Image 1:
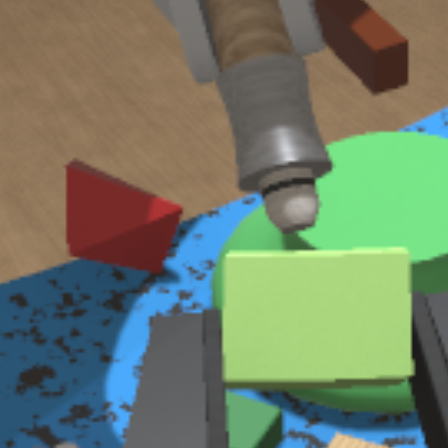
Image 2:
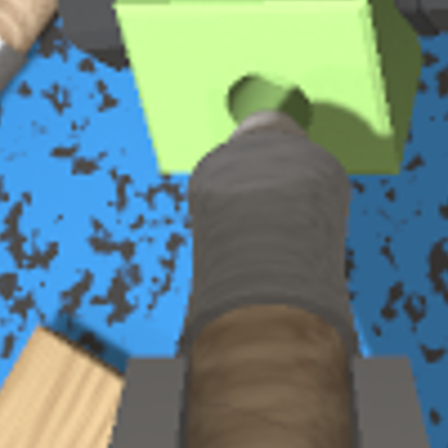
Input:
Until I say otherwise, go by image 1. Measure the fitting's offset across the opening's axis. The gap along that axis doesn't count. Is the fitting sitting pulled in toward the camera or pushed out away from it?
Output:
Pulled in toward the camera, 1.8 mm.

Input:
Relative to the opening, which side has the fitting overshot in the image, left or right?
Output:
Left

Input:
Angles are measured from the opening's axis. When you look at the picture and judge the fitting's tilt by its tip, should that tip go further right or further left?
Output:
The tip should go further left.

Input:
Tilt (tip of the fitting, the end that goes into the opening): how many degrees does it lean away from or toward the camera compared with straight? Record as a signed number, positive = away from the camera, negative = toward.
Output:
-2.6°
